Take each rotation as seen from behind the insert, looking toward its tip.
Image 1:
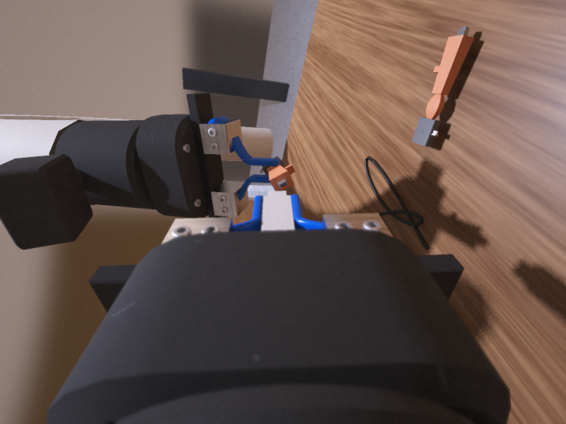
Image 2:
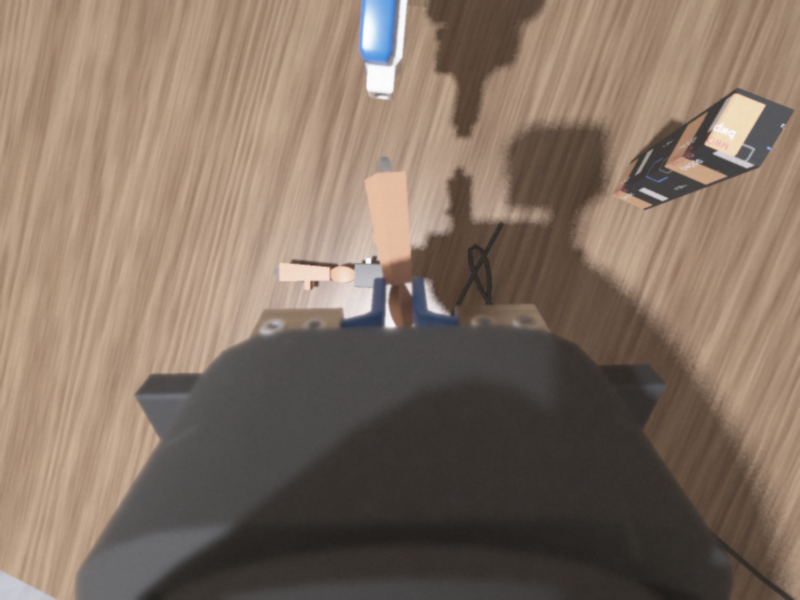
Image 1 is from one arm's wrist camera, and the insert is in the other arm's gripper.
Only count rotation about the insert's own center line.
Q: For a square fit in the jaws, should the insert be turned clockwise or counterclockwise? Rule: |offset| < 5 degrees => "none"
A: Counterclockwise
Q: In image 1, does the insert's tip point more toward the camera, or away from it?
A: Toward
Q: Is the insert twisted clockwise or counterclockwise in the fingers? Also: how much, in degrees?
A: Clockwise, 24 degrees
